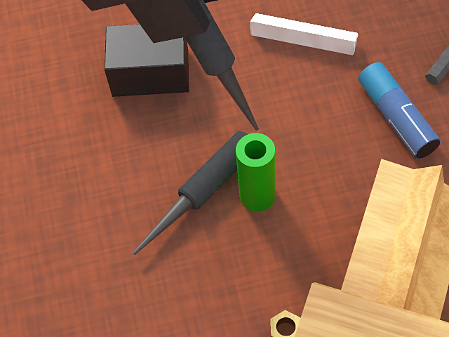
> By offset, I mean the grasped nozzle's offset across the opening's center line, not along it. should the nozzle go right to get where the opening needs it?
no
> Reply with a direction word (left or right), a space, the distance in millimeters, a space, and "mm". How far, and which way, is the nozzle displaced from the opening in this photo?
right 1.2 mm
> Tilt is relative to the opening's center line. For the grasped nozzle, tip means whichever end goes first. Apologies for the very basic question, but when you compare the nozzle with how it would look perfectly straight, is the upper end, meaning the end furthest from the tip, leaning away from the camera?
Yes
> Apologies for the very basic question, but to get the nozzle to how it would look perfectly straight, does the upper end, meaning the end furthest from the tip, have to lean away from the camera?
No
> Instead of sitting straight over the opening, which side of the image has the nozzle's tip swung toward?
Right
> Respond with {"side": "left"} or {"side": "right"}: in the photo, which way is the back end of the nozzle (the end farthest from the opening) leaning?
{"side": "left"}
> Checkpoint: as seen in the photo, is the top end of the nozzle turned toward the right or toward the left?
left
